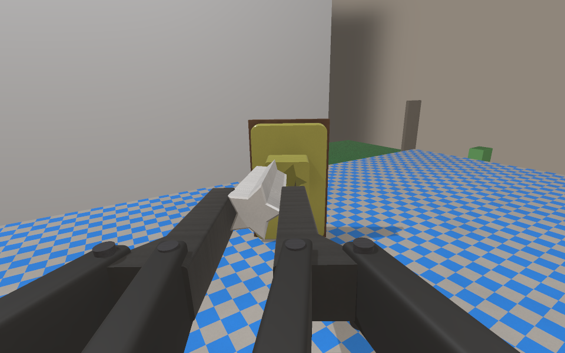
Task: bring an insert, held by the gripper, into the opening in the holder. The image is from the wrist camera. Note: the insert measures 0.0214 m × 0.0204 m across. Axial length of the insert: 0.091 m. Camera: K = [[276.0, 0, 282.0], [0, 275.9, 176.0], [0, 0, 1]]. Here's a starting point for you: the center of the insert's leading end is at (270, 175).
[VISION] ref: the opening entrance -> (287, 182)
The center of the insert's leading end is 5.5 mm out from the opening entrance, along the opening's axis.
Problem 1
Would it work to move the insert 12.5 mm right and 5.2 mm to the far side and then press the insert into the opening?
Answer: No. Tilt the insert's rear end 7.8° to the far side, pivoting on its tip. Then make that move, and guide it straight in.
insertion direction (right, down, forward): [0.03, -0.29, 0.96]
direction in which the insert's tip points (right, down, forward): [0.02, -0.16, 0.99]
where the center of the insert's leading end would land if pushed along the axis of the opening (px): (270, 172)
